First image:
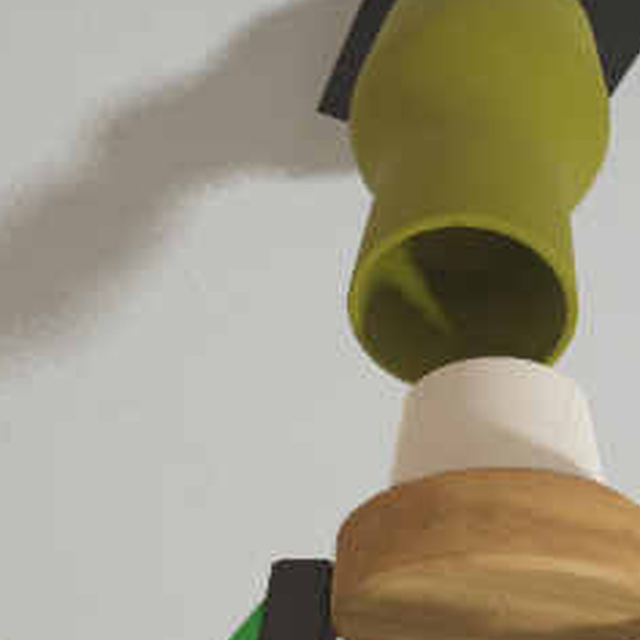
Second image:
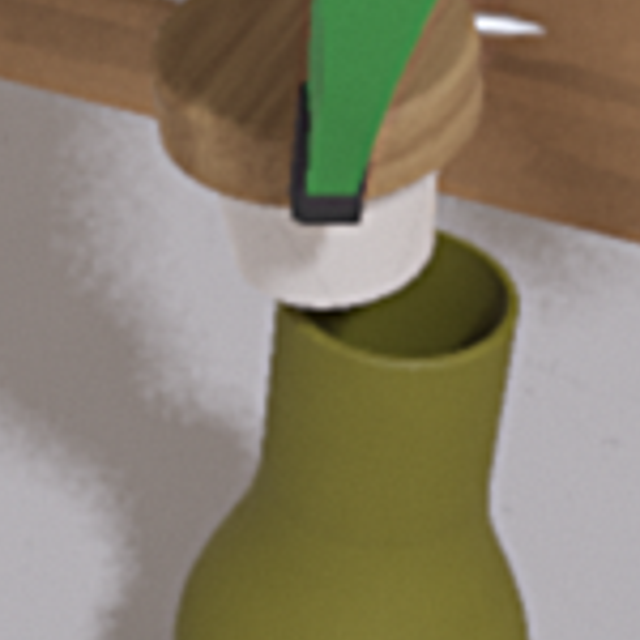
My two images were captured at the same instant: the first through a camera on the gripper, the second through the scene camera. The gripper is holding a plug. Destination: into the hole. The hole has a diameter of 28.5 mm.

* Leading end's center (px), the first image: [494, 416]
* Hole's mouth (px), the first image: [462, 314]
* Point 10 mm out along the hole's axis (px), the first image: [458, 362]
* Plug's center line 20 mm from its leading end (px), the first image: [496, 549]
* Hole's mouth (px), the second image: [399, 289]
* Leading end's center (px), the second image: [332, 243]
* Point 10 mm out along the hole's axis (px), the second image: [407, 226]
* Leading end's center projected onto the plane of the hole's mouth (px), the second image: [325, 306]
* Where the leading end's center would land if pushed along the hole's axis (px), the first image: [496, 367]
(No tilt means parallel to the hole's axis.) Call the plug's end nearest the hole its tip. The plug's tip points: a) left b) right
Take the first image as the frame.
a
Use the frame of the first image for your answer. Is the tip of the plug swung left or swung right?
It's swung left.
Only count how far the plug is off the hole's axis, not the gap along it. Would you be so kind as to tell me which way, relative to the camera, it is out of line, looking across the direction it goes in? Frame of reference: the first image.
Away from the camera
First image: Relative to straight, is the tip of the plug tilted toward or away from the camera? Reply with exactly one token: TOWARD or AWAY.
TOWARD
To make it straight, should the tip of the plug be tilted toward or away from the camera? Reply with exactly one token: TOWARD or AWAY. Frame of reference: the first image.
AWAY
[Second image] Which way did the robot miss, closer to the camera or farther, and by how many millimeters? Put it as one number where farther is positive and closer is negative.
-5.5 mm
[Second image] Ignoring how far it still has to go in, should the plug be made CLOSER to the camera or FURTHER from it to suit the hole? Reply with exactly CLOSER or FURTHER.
FURTHER
